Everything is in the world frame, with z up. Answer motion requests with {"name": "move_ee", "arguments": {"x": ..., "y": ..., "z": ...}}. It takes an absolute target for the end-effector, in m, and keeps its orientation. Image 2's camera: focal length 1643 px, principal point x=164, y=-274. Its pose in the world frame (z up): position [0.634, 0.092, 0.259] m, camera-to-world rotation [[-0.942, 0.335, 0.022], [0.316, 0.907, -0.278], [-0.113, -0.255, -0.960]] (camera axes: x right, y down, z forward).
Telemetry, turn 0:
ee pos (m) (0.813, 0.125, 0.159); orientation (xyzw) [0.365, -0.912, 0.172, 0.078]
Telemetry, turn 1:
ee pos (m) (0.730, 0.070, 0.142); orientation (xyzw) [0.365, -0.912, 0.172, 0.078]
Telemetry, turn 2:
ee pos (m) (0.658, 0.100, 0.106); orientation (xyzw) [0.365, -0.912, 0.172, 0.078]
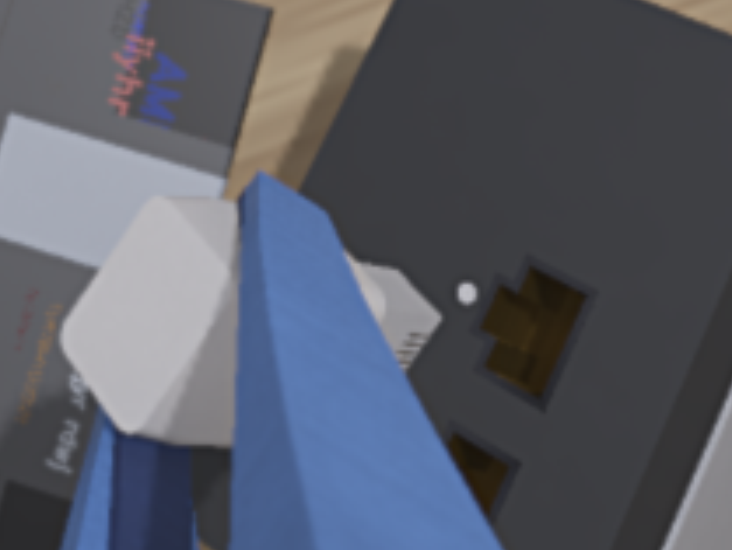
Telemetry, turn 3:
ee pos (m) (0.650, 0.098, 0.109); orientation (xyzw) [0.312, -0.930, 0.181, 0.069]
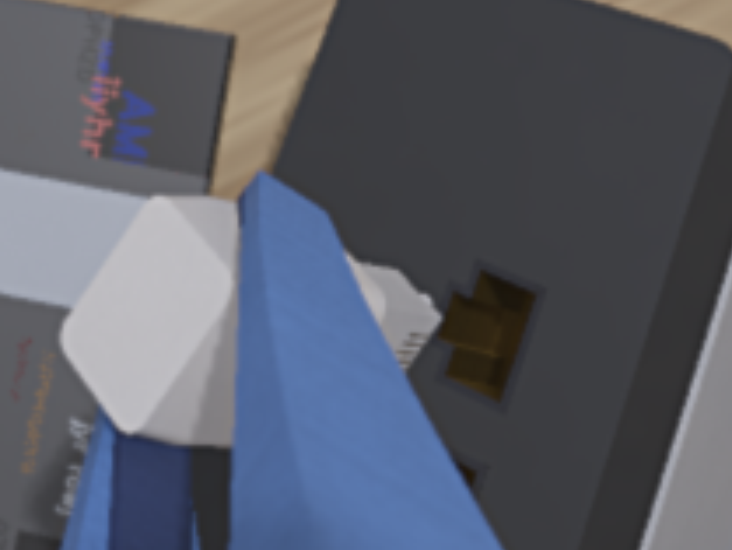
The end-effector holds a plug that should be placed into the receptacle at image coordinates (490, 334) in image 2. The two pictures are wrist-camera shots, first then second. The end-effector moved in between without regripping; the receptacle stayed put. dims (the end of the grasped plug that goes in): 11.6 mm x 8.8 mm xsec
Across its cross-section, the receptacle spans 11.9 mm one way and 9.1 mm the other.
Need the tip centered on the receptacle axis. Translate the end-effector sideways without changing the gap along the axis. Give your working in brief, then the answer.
Now at (0.650, 0.098, 0.109)
Move by (-0.002, -0.003, 0.000)
x: 0.650 - 0.002 = 0.648
y: 0.098 - 0.003 = 0.095
z: 0.109 + 0.000 = 0.109
Answer: {"name": "move_ee", "arguments": {"x": 0.648, "y": 0.095, "z": 0.109}}
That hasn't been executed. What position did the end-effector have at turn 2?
(0.658, 0.100, 0.106)
